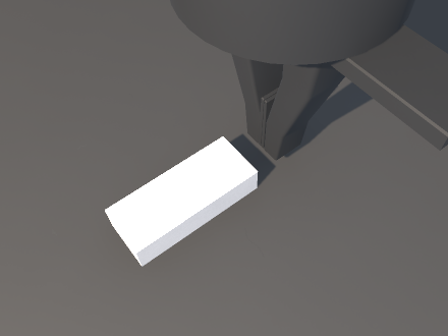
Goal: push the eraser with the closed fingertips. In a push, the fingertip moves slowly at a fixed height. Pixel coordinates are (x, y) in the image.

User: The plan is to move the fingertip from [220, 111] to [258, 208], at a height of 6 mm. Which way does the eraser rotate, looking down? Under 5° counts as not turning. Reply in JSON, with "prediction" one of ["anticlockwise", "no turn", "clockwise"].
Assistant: {"prediction": "clockwise"}
